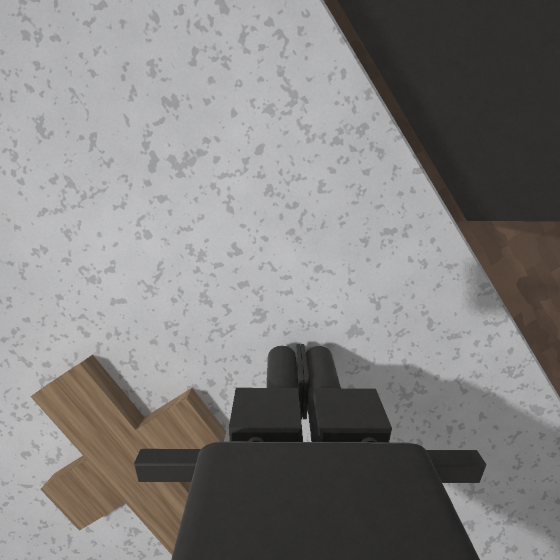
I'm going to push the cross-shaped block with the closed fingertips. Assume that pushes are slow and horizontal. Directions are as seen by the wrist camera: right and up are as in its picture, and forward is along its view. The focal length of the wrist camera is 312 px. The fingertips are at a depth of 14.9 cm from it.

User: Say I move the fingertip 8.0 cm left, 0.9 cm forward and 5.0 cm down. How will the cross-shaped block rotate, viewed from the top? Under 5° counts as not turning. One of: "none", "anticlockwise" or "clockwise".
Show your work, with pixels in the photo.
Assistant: The push goes from [299, 362] to [139, 458].
In the photo, it goes mostly left.
The center of mass is at [135, 459].
The push's line passes through the center of mass.
Pushing left, through the center of mass, slides it with almost no turn.
Answer: none

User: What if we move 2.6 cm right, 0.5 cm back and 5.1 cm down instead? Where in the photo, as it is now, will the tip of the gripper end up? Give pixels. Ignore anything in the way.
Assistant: [357, 476]

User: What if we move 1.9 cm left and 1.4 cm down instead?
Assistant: [260, 391]

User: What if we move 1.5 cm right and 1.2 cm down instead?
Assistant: [331, 387]
